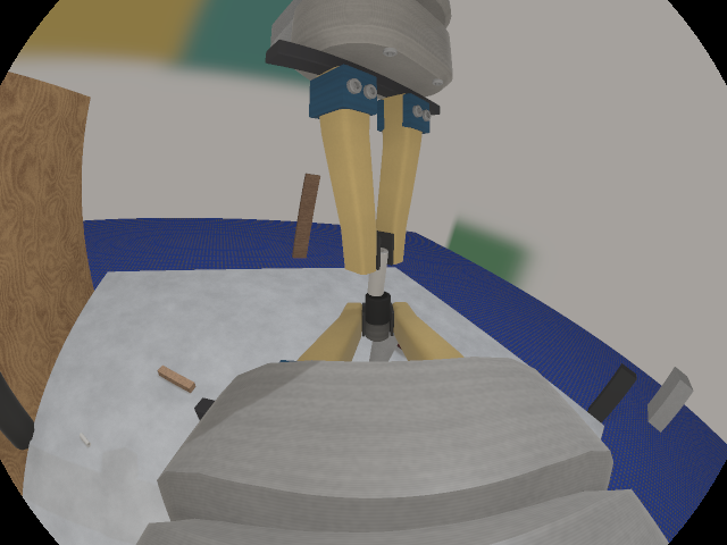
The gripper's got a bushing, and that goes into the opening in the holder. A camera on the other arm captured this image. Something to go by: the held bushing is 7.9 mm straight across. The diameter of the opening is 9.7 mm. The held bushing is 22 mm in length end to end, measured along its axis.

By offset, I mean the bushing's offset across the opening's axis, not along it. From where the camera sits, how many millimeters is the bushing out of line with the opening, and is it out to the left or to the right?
1 mm, to the left
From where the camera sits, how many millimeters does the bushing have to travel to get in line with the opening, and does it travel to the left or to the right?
1 mm, to the right
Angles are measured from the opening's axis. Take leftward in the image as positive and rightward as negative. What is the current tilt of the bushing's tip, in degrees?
4.7°
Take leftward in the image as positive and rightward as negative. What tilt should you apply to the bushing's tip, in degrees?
-4.7°
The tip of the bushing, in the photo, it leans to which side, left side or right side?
left
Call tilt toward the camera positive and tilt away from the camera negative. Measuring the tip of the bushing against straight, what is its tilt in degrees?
-7.4°
